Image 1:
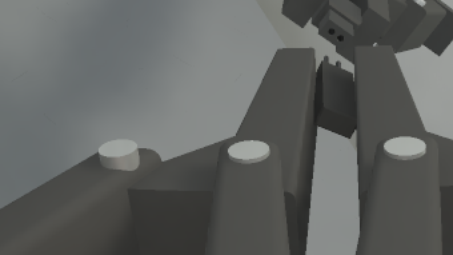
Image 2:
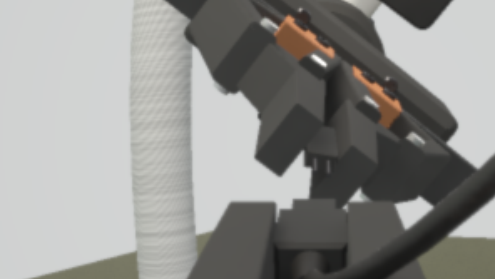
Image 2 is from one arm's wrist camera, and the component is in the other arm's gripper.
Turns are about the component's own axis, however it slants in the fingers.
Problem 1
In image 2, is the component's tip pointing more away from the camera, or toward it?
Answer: toward
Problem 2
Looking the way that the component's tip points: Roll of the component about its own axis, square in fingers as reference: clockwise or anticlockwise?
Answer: clockwise
